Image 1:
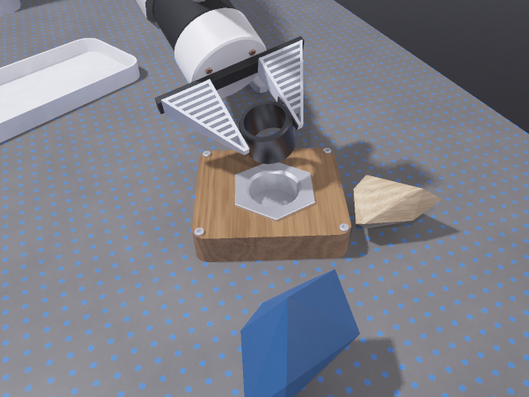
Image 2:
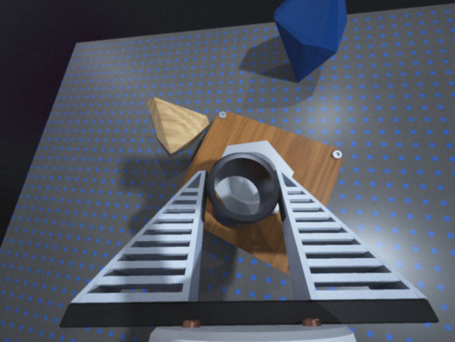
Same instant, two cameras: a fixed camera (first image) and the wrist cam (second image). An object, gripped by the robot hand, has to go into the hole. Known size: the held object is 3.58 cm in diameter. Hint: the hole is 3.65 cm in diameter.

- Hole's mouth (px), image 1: (273, 187)
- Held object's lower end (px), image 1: (271, 143)
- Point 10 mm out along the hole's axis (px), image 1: (274, 176)
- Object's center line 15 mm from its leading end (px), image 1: (267, 130)
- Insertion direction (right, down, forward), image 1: [0.00, 0.73, 0.68]
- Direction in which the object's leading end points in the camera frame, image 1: [0.17, 0.51, 0.84]
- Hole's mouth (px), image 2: (250, 176)
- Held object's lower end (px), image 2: (236, 198)
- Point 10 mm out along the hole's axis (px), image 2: (249, 174)
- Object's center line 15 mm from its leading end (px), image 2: (240, 190)
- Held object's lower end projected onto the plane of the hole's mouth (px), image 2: (241, 201)
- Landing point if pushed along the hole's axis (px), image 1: (270, 170)
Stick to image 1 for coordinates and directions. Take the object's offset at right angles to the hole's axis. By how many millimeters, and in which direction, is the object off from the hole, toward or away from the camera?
19.1 mm away from the camera
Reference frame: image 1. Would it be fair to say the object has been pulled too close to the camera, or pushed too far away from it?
pushed
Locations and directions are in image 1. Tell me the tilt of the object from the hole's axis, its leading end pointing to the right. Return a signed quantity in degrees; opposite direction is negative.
9.7
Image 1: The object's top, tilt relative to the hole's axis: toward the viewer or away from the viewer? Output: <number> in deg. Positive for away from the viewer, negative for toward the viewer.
-16.3
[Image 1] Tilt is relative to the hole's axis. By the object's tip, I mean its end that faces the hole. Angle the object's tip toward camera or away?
toward
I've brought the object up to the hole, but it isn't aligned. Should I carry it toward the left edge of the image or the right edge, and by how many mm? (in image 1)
The right edge, 2.3 mm
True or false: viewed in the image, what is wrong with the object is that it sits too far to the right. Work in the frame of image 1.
False
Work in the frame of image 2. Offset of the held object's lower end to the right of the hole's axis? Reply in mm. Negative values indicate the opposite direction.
-7.0
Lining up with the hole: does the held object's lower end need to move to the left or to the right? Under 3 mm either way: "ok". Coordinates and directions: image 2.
Right
